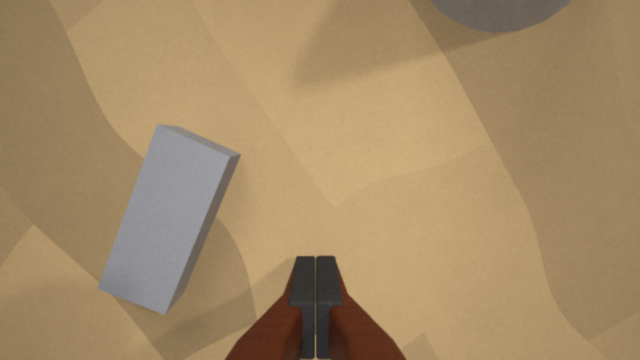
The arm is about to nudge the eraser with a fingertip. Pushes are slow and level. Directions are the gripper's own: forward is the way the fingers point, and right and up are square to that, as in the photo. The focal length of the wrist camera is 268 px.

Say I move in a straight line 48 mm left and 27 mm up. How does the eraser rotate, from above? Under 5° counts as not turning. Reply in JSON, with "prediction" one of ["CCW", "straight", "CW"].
{"prediction": "CCW"}
